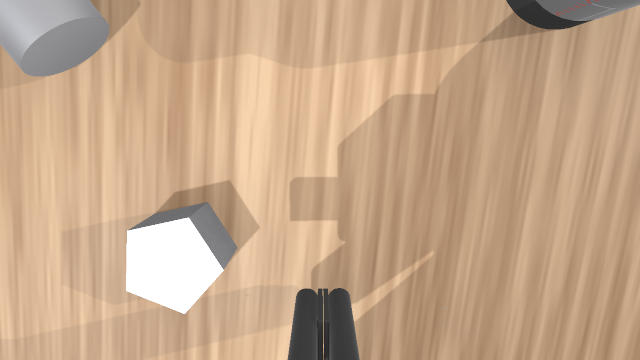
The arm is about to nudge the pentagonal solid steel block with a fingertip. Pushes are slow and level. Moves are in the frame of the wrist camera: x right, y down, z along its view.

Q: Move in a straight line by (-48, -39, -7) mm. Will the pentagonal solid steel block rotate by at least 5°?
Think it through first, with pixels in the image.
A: The push goes from (323, 309) to (189, 204).
In the image, it goes mostly left.
The center of mass is at (181, 253).
The push's line passes above the center of mass.
Pushing left, above the center of mass, turns it counterclockwise.
Answer: Yes
